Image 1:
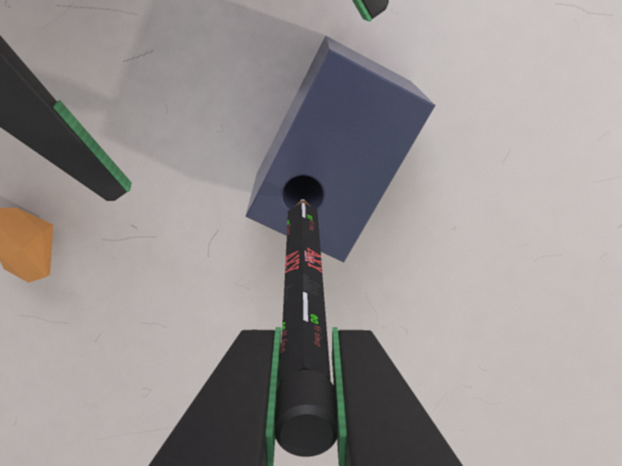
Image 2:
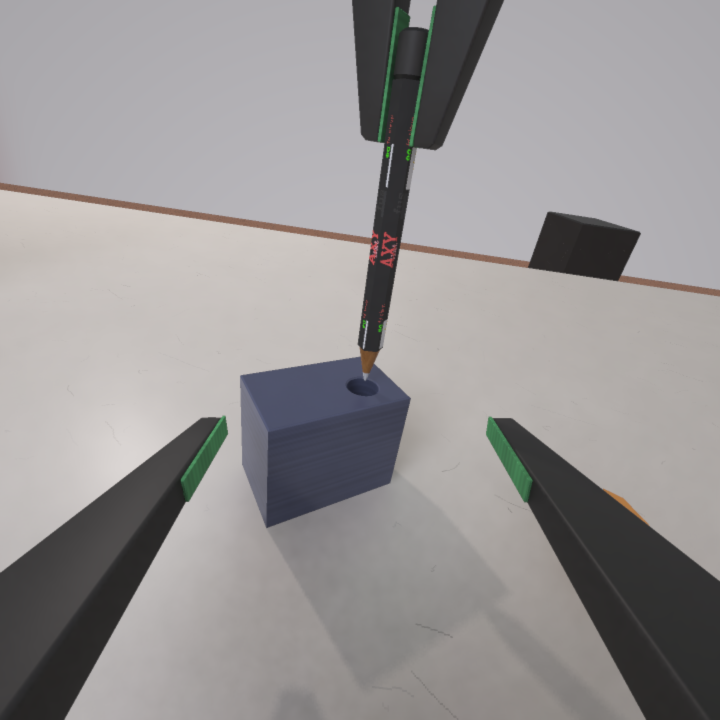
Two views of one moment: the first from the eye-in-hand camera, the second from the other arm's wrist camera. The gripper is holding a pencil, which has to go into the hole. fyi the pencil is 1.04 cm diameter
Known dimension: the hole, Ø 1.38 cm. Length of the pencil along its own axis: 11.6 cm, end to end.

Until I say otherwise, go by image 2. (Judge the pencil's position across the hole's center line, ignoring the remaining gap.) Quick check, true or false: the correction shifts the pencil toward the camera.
True
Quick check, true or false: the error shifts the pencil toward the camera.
False
